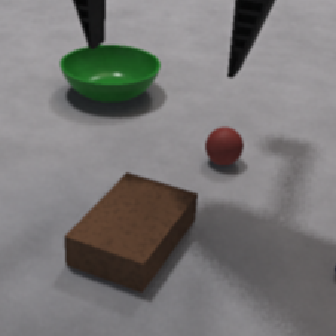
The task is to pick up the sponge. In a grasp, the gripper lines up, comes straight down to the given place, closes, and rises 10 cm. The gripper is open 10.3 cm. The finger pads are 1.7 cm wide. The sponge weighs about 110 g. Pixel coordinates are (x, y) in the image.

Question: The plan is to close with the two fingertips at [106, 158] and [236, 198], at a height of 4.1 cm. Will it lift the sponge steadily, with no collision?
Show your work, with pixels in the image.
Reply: Way in: clear.
Between the pads: nothing. They close 1.6 cm short of it.
Answer: No
